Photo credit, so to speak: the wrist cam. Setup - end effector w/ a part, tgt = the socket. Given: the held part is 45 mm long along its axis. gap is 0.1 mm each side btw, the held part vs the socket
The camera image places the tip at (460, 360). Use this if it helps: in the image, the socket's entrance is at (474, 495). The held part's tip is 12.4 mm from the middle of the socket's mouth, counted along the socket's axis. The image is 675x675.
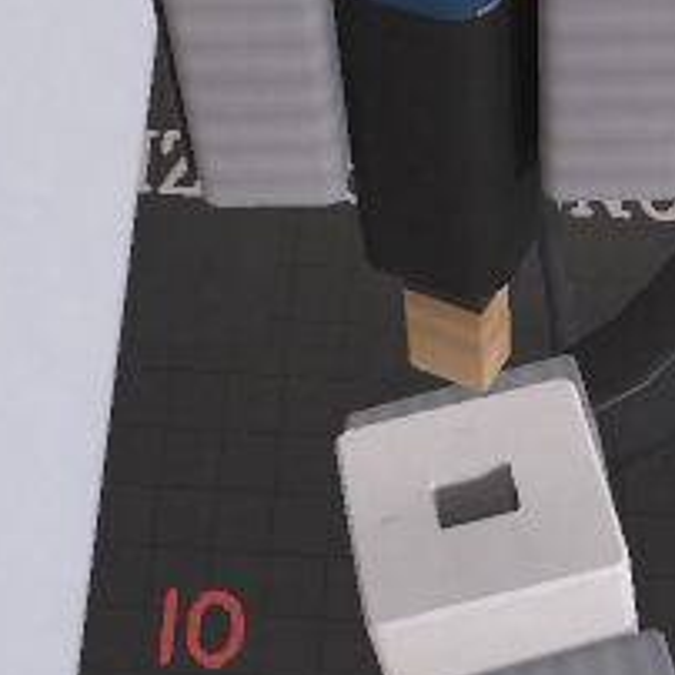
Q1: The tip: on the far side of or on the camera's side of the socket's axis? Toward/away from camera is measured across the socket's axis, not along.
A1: far side

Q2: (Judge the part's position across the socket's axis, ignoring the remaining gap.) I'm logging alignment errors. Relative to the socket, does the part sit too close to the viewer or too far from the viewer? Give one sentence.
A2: It sits too far from the viewer.

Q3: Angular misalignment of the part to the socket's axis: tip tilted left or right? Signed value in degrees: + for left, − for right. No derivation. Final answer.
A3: 6

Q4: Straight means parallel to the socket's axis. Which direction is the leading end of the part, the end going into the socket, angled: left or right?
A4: left

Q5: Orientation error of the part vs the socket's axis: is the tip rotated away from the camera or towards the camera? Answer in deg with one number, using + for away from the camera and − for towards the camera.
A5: -3

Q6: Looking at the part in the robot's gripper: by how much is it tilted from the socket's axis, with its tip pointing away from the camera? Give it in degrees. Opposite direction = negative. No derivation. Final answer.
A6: -3

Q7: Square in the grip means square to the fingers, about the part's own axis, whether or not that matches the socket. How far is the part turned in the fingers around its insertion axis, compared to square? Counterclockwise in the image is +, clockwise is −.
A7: -26°

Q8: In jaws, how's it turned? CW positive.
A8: +26°

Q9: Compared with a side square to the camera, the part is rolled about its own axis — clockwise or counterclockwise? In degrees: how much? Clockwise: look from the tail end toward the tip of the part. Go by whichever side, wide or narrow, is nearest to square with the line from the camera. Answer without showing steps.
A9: clockwise, 30°

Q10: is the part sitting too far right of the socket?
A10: yes

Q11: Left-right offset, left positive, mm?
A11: -1.1 mm

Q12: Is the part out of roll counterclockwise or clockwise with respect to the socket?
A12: clockwise

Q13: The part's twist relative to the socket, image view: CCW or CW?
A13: CW
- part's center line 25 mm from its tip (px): (441, 70)
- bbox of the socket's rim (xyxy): [428, 460, 522, 530]
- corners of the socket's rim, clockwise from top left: (428, 480), (509, 460), (522, 509), (439, 530)
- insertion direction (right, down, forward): [0.15, 0.73, 0.67]
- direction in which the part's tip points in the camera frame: [0.05, 0.78, 0.62]
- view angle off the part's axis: 41°
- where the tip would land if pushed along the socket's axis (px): (483, 463)
